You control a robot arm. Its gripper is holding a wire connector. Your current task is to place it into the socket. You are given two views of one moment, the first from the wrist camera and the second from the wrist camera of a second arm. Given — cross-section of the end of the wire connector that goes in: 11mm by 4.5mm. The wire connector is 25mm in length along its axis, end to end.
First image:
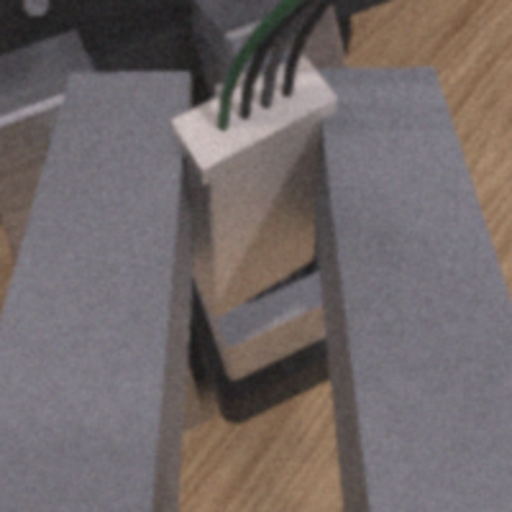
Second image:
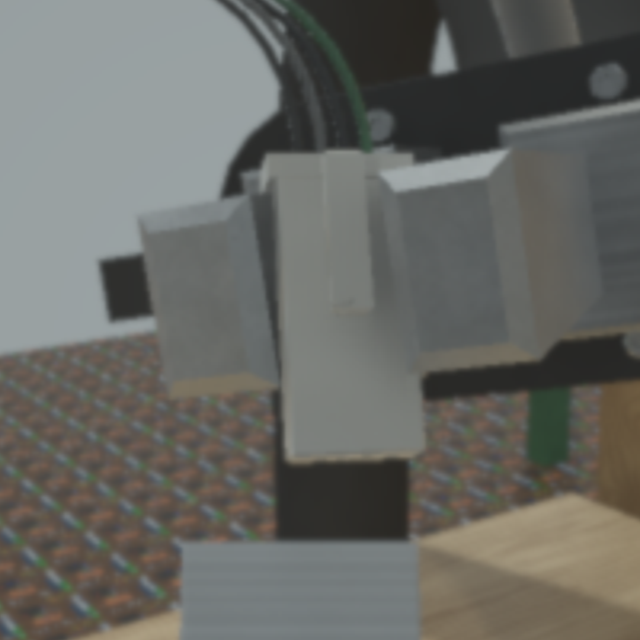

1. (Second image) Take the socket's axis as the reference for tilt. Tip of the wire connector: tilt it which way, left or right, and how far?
3° to the left

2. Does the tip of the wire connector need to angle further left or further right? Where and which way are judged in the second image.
Further left

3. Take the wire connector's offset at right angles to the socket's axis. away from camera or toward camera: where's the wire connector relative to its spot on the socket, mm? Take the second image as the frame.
away from camera, 2.4 mm

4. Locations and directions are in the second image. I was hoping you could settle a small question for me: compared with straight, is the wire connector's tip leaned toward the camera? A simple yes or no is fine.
No

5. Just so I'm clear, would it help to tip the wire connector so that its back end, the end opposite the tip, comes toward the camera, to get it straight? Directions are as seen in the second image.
No

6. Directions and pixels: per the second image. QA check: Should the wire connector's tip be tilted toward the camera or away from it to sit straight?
The tip should be tilted 6° toward the camera.

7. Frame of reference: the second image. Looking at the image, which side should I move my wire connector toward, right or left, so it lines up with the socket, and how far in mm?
Left, 4.5 mm
